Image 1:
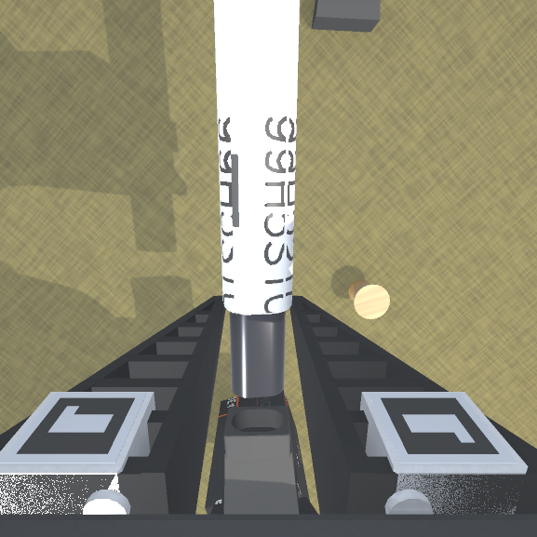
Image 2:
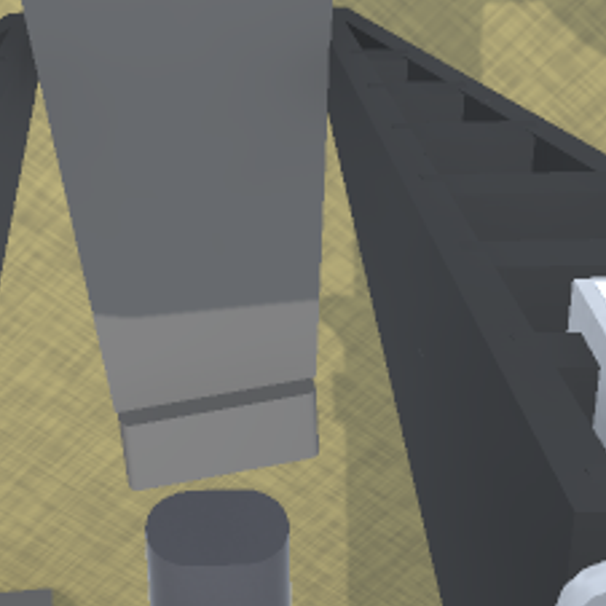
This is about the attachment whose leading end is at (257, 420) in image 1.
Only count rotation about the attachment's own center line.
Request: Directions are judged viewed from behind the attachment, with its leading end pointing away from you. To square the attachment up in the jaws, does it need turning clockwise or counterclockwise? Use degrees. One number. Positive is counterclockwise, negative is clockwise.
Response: -9

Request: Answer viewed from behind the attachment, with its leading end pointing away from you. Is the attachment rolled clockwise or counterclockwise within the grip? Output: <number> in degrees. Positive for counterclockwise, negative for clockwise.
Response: 9

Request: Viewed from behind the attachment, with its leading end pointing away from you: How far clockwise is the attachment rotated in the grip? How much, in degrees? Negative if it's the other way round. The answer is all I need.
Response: -9

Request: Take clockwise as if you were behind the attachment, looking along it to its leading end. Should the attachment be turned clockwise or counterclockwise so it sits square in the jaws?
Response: clockwise
